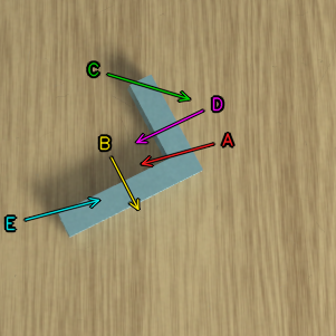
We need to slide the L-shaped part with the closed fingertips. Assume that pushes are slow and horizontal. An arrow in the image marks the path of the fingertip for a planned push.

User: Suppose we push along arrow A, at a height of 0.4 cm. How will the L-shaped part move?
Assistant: It slides along with almost no turn.

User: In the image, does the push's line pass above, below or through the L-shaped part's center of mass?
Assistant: Through it

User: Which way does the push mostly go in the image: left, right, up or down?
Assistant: left
